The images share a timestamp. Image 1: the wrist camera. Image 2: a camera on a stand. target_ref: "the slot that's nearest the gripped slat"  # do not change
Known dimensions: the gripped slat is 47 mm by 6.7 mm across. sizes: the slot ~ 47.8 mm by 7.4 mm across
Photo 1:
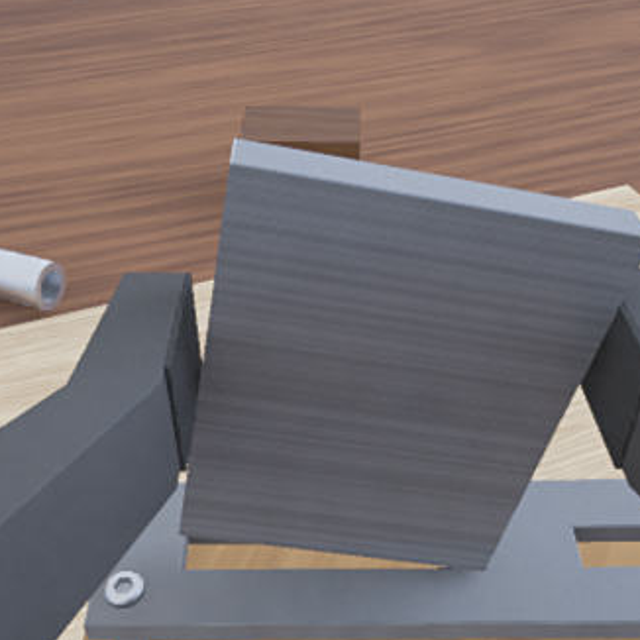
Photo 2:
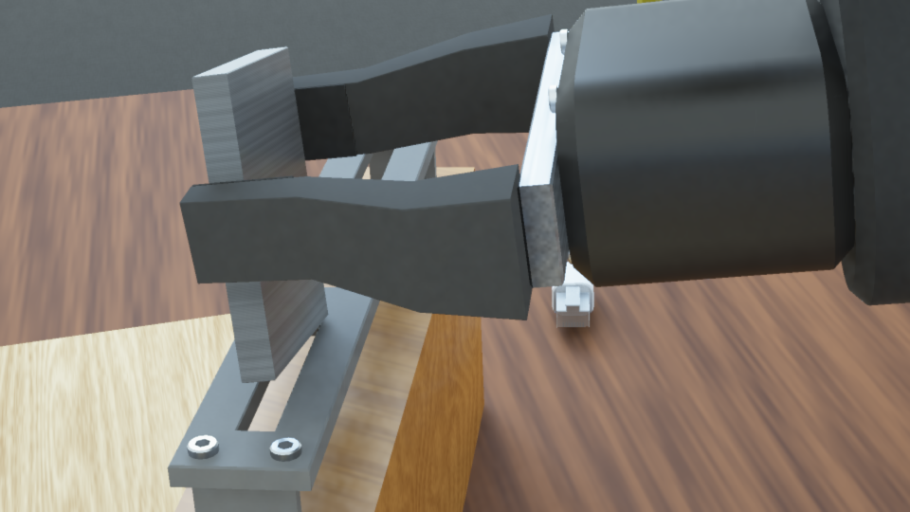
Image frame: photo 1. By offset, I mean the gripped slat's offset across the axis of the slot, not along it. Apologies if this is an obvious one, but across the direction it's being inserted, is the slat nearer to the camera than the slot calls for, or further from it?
nearer
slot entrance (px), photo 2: [282, 370]
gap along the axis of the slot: 5.2 mm
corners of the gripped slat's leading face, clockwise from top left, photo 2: [298, 318], [328, 315], [275, 380], [241, 383]
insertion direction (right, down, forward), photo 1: [0.01, 0.72, 0.69]
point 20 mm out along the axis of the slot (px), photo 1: [332, 467]
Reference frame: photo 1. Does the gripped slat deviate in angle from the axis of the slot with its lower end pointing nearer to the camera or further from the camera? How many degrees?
nearer, 7°
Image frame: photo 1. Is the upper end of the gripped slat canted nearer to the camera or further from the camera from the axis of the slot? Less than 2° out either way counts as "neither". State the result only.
further
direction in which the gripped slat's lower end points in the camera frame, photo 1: [-0.19, 0.78, 0.60]
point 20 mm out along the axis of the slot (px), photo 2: [273, 282]
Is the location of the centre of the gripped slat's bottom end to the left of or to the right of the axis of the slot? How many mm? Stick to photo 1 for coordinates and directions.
right, 0.3 mm
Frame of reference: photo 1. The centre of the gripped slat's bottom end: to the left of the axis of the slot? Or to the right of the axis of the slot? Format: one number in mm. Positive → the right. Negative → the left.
0.3
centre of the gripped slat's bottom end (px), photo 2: [288, 347]
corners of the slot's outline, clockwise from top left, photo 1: [185, 528], [478, 526], [485, 566], [180, 568]
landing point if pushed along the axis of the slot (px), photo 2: [290, 369]
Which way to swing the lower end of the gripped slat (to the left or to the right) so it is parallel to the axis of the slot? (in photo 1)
right
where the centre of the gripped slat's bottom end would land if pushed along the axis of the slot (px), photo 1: [333, 556]
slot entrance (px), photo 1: [332, 547]
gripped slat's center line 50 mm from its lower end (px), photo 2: [249, 104]
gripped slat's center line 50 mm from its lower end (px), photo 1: [423, 256]
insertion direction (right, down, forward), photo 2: [0.04, 0.91, 0.42]
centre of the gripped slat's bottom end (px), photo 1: [334, 537]
